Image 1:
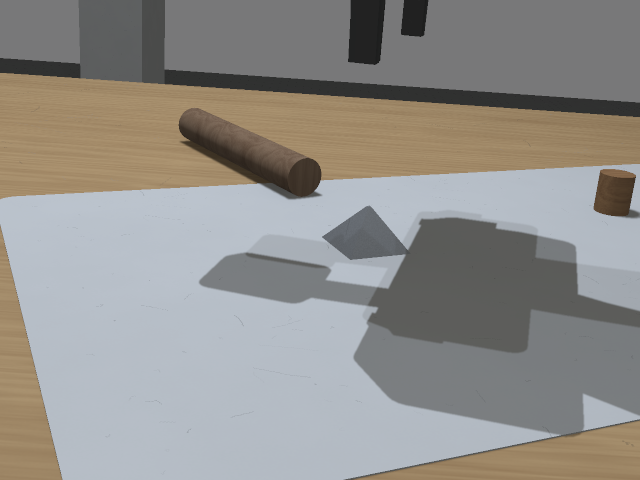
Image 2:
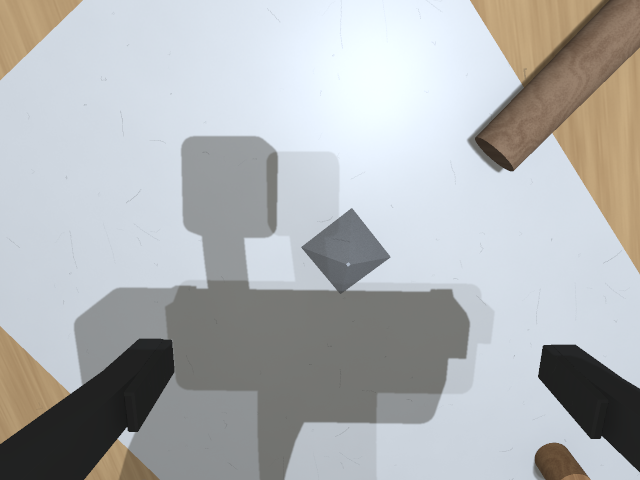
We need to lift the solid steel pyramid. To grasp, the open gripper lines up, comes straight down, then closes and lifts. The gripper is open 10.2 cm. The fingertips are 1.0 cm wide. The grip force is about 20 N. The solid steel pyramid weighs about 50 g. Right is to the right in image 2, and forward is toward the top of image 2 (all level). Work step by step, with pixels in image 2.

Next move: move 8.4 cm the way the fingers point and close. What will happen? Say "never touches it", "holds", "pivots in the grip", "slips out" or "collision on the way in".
Open fingertips: (234, 263) and (452, 266)
Their height above the table: 0.8 cm
Way in: clear.
The fingers overlap it by 1.1 cm from their tips.
They meet a corner or a slope.
That's too steep for friction to hold.
Answer: slips out
